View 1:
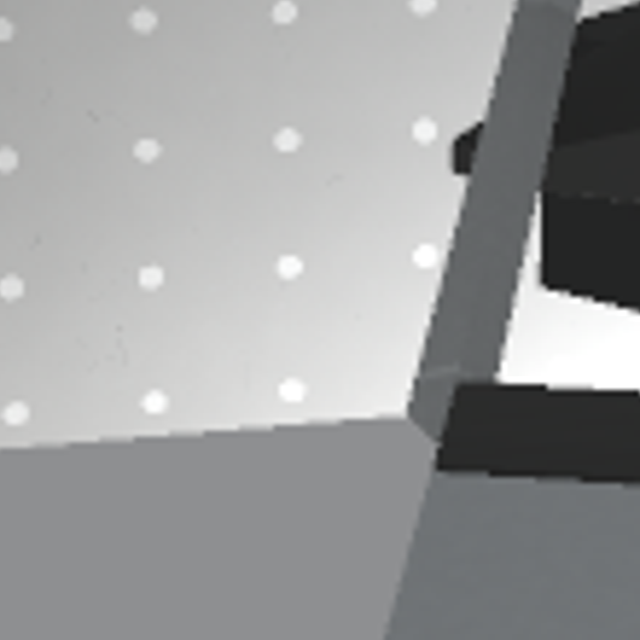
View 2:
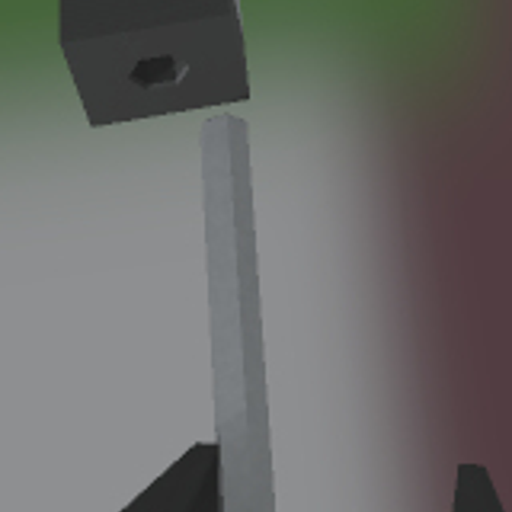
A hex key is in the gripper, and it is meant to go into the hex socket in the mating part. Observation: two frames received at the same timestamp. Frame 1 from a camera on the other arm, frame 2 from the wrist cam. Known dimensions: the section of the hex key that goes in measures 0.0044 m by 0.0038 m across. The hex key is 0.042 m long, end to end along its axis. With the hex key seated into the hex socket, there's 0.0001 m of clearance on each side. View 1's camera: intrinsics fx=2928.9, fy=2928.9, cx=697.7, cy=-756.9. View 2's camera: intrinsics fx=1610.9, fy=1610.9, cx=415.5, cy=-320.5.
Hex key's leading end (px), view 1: (448, 407)
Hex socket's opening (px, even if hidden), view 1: (599, 521)
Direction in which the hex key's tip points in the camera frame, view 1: [-0.06, 0.20, -0.98]
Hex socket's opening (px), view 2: (158, 72)
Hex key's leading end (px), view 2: (223, 125)
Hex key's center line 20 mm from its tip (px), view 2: (237, 353)
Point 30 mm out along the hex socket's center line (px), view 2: (181, 431)
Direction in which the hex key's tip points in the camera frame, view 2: [-0.14, -0.71, 0.69]
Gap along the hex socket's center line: 1.6 mm
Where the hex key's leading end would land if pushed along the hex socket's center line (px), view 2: (221, 108)
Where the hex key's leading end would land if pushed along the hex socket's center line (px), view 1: (442, 428)
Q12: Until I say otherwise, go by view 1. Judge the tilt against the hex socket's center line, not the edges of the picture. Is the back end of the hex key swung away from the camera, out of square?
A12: Yes
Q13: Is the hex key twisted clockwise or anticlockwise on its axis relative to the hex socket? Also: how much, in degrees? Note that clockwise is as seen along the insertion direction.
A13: Anticlockwise, 14.1 deg
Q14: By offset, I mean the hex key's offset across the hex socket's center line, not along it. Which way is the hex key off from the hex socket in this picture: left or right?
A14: left
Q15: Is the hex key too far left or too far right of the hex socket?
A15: left
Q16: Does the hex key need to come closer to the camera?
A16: No.
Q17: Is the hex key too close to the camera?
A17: Yes.
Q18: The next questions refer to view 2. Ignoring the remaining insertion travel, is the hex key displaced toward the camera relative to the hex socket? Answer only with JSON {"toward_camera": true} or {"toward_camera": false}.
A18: {"toward_camera": false}
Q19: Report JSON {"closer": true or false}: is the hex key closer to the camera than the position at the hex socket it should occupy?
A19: {"closer": false}
